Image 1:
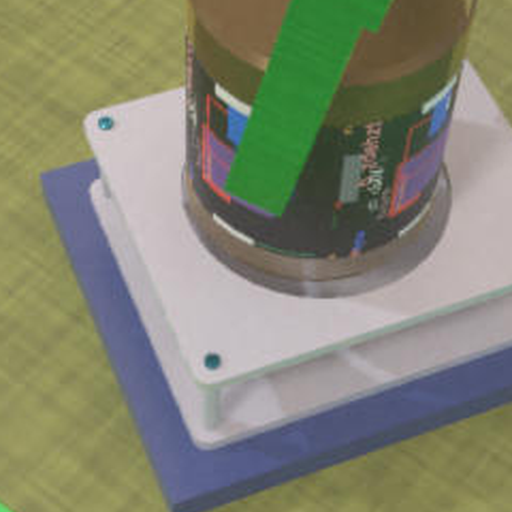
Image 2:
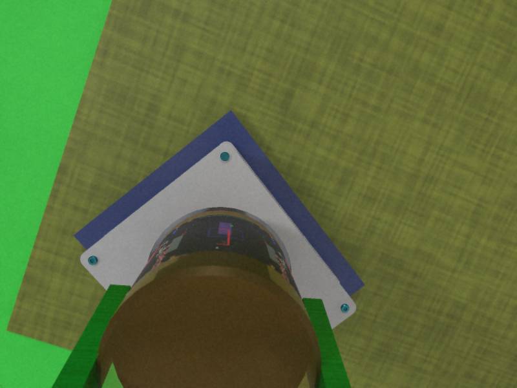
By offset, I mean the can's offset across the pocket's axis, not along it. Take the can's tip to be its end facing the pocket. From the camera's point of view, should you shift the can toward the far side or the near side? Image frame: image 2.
The far side
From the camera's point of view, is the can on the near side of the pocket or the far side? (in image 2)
The near side.
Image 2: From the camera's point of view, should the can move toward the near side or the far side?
Toward the far side.
